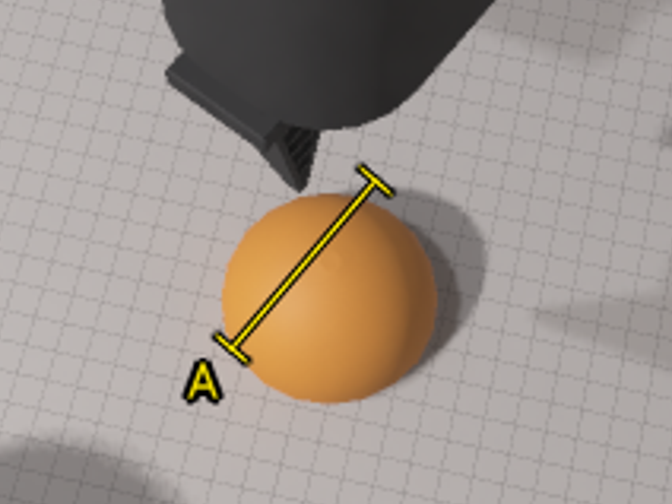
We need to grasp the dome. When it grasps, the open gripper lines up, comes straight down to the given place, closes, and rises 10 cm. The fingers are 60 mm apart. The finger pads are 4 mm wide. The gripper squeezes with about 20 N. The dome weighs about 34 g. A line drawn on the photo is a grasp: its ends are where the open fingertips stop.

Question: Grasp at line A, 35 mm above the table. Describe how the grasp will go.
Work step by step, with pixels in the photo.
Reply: Open fingertips: (231, 348) and (375, 180)
Way in: clear.
Between the pads: nothing. They close 5 mm short of it.
Answer: The fingers miss it, and close on air.
